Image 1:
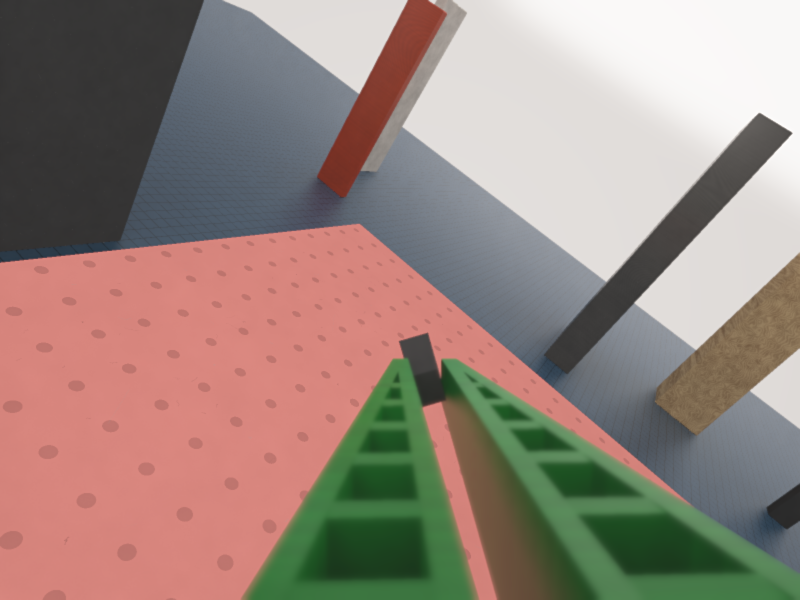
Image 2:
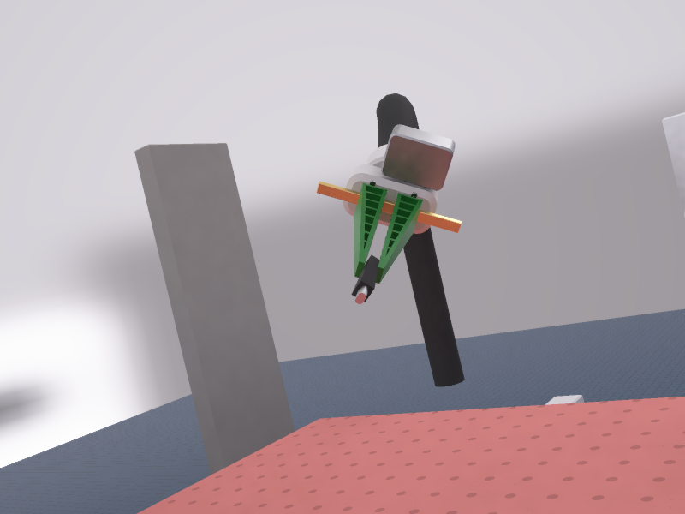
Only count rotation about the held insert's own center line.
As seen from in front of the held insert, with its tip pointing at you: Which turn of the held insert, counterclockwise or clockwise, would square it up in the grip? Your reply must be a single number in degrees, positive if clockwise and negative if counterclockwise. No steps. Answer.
-16
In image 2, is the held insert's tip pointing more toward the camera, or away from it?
toward
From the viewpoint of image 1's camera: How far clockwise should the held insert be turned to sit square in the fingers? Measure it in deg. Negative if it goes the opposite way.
16
